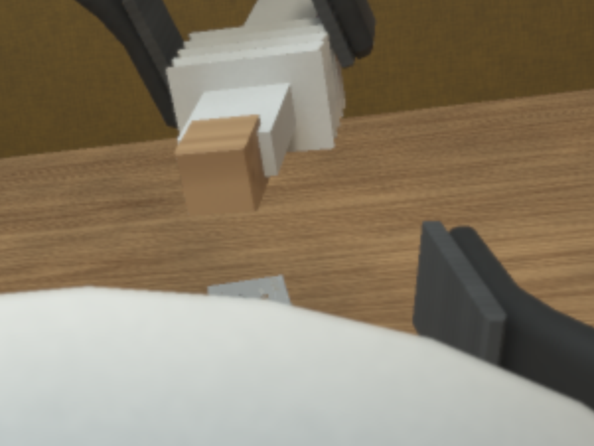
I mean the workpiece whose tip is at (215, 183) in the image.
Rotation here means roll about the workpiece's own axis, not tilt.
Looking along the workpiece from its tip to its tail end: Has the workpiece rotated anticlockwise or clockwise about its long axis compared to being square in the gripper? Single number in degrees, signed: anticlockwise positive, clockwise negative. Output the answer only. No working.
-15
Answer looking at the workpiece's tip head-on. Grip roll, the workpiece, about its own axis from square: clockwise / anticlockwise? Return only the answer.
clockwise
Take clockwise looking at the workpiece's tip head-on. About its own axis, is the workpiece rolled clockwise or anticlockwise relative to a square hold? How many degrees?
15° clockwise
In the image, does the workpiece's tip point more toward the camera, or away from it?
toward
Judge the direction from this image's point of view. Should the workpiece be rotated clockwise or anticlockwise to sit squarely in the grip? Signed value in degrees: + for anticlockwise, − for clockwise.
15
